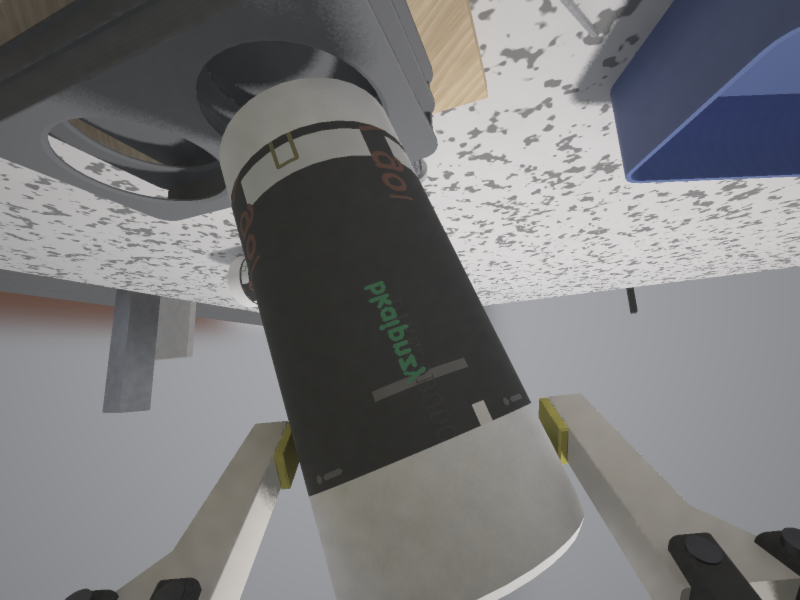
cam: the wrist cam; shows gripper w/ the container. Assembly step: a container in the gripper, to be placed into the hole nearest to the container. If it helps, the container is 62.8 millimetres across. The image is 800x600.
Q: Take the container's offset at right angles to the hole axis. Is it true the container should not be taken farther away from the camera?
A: No
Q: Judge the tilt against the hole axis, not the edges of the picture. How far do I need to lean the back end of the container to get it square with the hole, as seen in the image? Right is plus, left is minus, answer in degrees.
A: -16°
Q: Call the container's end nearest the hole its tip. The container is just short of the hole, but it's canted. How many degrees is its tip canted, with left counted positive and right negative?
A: +16°
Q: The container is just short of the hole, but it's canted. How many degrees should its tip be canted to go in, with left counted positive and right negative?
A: -16°
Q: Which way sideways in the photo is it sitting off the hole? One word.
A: right
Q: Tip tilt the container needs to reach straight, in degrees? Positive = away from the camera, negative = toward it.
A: -14°
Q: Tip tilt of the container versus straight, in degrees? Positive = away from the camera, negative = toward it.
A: +14°
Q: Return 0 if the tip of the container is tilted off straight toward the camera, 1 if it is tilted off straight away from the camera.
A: 1
